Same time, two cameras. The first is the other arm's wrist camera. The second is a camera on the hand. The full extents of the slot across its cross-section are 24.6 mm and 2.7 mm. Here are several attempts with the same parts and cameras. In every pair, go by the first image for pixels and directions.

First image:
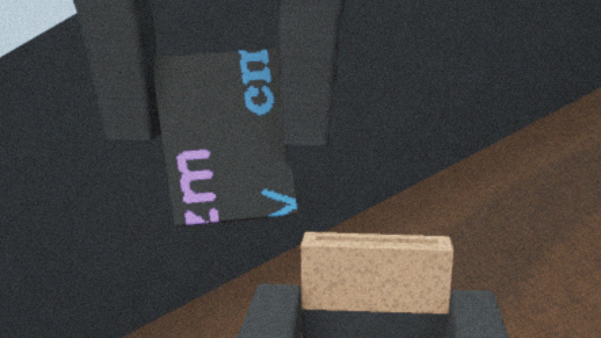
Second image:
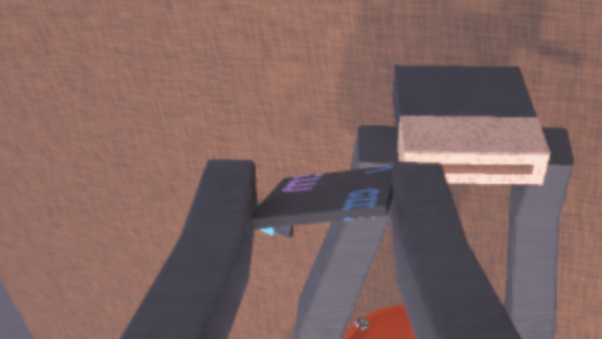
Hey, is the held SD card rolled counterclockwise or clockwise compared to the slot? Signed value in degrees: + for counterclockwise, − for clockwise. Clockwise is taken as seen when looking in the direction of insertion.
11
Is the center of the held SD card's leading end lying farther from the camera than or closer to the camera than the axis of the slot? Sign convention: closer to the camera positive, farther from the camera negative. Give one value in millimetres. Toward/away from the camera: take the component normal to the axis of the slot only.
-2.9
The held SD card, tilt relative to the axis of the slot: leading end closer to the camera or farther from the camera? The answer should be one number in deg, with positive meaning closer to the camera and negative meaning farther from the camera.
24

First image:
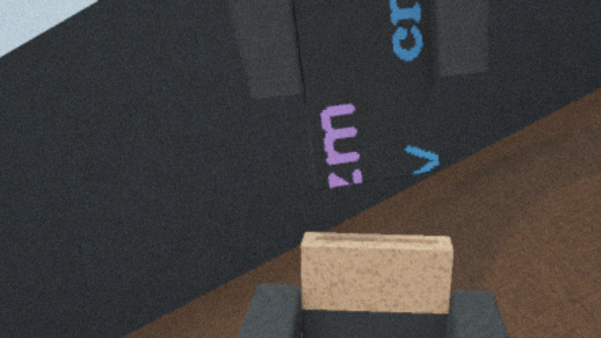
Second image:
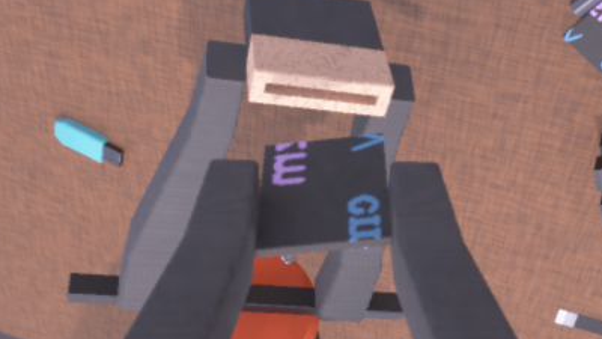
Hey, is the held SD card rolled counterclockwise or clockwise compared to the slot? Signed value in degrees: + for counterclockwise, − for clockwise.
19
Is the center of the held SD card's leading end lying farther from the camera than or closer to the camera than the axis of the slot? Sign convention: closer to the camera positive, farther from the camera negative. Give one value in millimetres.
3.0
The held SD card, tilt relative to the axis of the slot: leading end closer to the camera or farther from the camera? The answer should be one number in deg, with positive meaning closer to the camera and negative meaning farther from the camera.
3

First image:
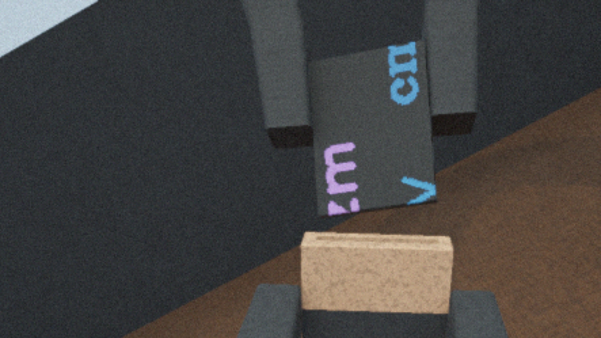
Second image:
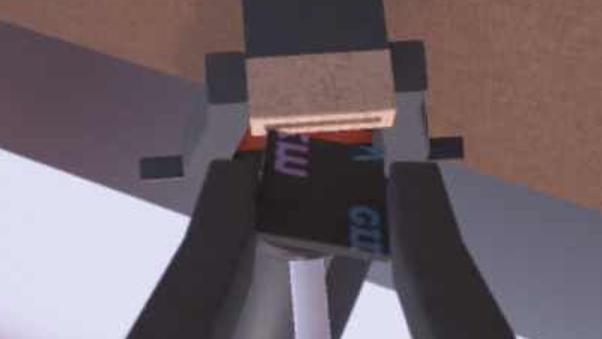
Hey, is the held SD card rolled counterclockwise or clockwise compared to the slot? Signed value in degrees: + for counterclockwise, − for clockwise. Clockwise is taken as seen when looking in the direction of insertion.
-12
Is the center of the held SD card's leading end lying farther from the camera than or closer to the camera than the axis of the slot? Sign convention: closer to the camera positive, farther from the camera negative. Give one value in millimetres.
-2.3
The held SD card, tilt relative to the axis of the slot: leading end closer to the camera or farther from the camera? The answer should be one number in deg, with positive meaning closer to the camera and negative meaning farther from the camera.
32

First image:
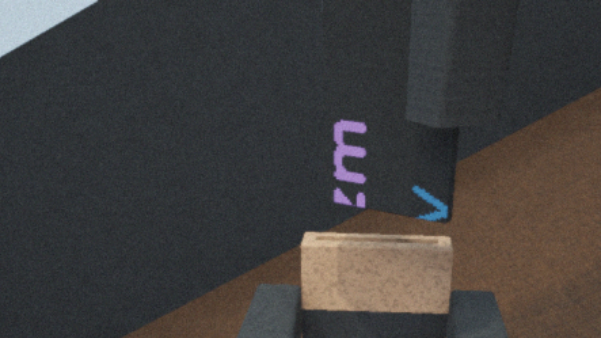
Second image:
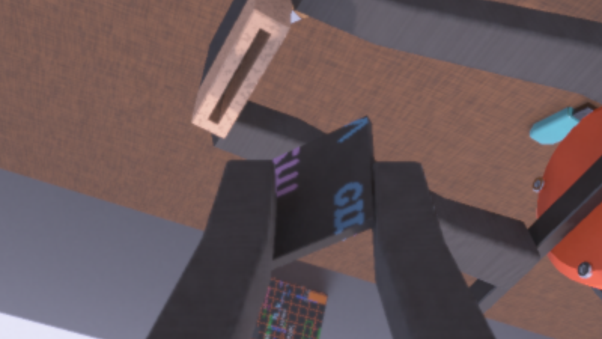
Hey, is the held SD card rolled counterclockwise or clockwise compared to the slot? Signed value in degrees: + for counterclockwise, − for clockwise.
-30
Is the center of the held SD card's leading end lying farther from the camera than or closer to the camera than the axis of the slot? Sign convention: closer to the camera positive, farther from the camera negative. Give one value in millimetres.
18.3
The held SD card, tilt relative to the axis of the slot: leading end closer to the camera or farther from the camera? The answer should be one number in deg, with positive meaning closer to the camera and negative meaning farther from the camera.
0

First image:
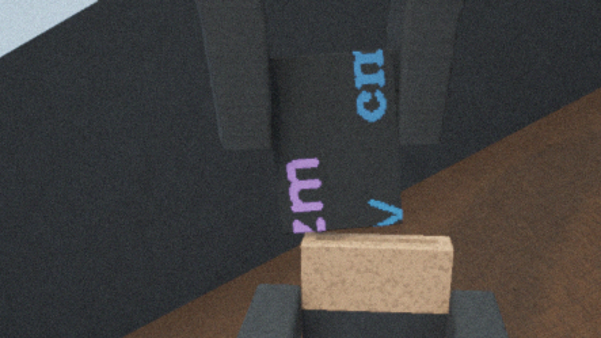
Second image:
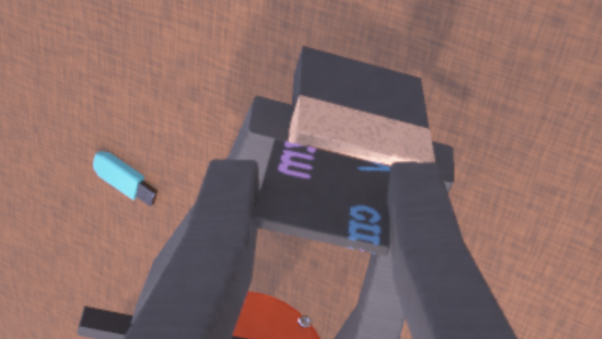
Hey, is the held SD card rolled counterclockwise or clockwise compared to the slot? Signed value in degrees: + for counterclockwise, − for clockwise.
5
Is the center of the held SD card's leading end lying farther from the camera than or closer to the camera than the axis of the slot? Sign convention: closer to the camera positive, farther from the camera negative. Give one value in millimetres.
-1.4
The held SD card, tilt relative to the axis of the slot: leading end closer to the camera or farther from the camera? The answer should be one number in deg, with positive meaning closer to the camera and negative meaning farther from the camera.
8

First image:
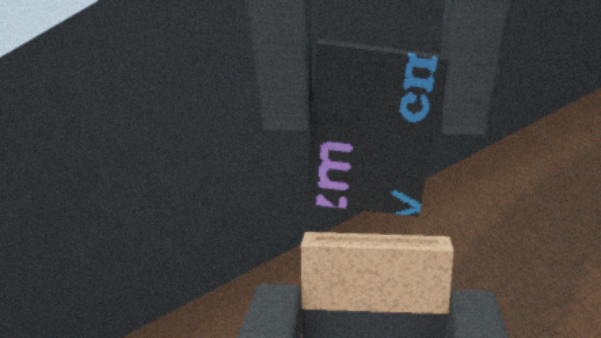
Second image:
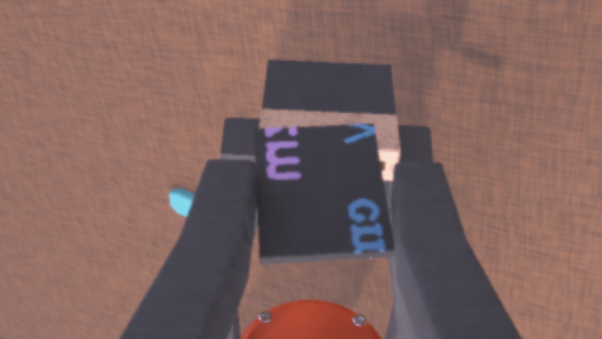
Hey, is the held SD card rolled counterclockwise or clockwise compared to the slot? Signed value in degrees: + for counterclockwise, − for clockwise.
2
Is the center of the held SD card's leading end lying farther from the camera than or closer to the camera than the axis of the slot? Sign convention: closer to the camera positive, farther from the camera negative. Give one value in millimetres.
-10.7
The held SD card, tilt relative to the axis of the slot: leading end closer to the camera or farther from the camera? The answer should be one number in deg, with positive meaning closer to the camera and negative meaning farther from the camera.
-11
